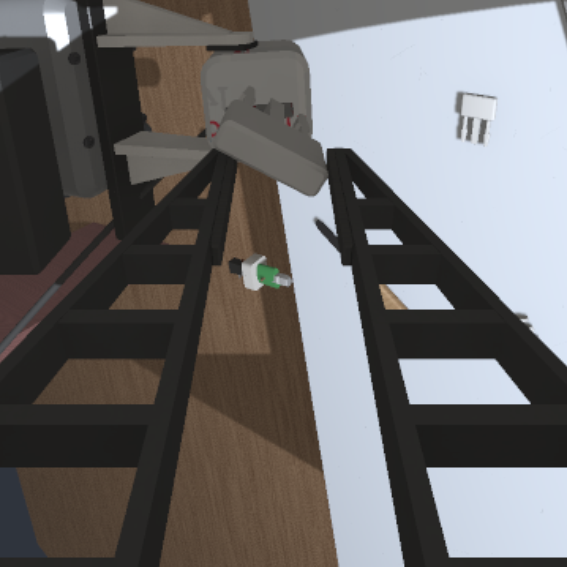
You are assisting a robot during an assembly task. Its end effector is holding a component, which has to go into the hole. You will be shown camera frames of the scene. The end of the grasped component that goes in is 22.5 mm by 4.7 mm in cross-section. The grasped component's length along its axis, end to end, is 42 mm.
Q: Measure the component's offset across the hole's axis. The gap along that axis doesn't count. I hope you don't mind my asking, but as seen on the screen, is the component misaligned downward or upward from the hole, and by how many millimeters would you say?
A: Upward, 5.5 mm
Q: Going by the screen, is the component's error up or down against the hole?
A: The error is up on the screen.
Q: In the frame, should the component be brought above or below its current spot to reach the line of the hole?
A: Below
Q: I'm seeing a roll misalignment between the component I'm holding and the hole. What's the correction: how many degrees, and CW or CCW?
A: 33° CCW
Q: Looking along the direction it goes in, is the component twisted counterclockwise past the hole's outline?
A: No.
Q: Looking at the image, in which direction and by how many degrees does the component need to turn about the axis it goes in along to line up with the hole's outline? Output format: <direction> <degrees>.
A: counterclockwise 33
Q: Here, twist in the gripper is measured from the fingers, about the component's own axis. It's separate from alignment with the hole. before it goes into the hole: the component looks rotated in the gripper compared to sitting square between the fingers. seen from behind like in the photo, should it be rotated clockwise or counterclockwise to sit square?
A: counterclockwise
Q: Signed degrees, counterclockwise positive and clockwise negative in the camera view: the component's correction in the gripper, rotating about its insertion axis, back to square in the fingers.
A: 29°
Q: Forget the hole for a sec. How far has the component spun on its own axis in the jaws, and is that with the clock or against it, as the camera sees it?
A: 29 degrees with the clock
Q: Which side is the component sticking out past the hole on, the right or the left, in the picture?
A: right
